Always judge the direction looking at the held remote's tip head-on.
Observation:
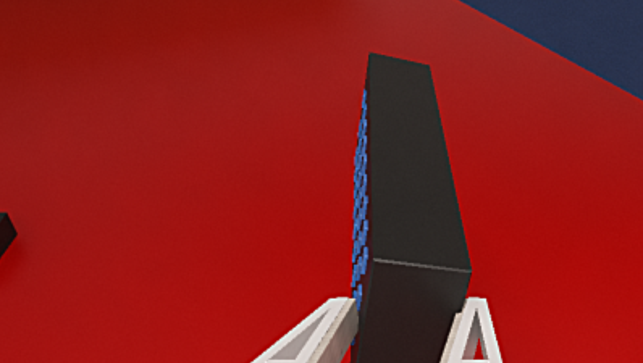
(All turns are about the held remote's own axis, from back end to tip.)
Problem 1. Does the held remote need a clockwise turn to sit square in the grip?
Yes
